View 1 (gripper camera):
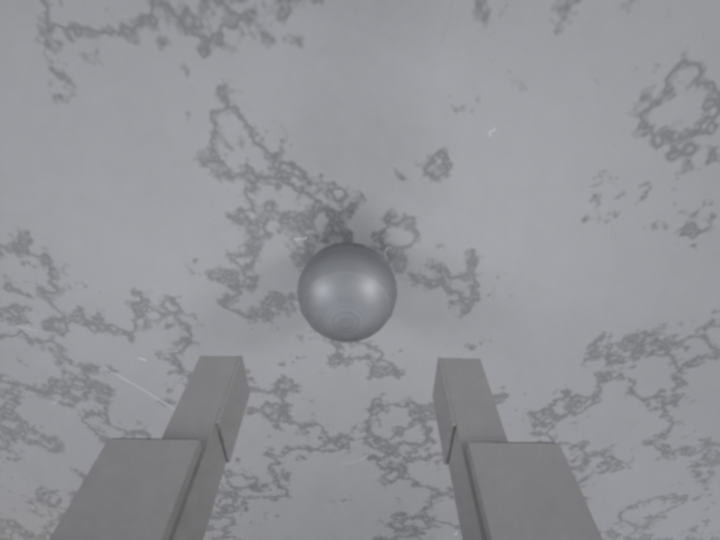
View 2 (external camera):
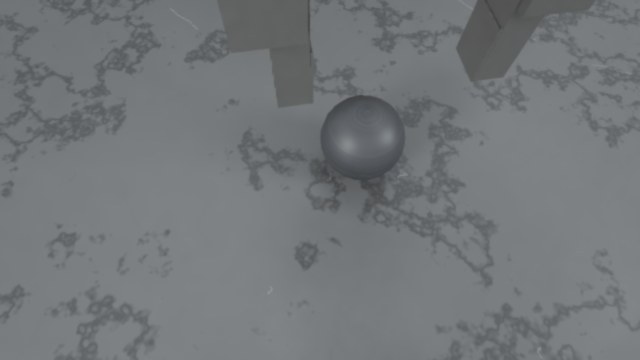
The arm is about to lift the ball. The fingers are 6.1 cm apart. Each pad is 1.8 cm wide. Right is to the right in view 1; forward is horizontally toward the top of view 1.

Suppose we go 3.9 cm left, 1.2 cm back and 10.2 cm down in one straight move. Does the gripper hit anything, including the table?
Yes
